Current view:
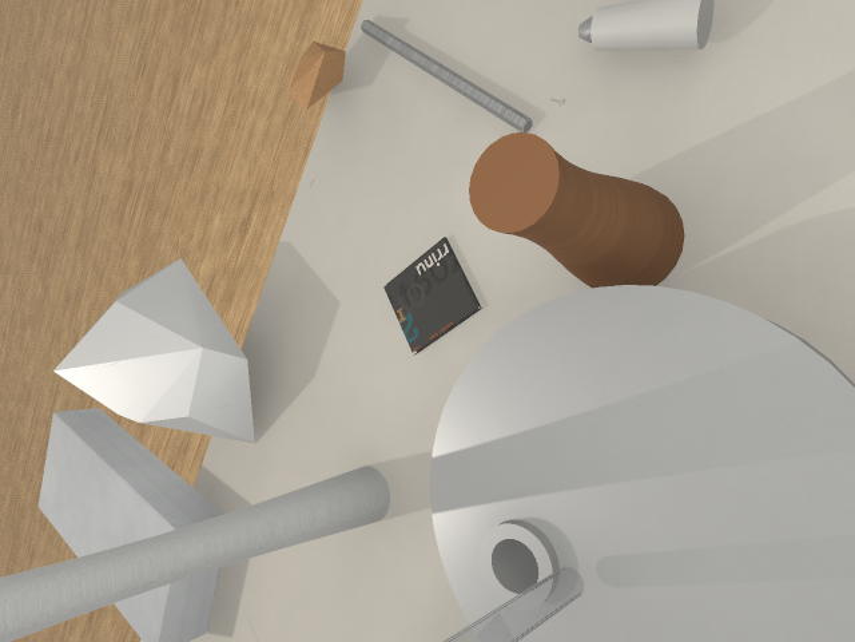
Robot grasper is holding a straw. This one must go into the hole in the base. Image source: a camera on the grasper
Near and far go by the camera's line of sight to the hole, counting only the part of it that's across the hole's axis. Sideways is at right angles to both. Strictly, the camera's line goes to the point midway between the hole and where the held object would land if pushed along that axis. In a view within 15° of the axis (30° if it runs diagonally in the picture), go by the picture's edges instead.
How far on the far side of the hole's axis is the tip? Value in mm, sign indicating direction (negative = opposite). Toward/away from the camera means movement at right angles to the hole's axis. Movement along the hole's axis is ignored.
-10.1
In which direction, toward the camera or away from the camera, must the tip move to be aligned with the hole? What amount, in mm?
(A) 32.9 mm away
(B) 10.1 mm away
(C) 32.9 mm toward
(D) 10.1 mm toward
B
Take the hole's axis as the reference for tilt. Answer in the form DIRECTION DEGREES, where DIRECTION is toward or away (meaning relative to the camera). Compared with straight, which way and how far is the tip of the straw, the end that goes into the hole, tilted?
toward 5
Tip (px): (570,582)
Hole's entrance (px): (514,566)
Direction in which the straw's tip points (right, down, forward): [0.68, 0.02, 0.73]
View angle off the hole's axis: 34 degrees
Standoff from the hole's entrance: 1.9 mm
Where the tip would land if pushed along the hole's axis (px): (573,578)
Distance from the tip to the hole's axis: 13.4 mm
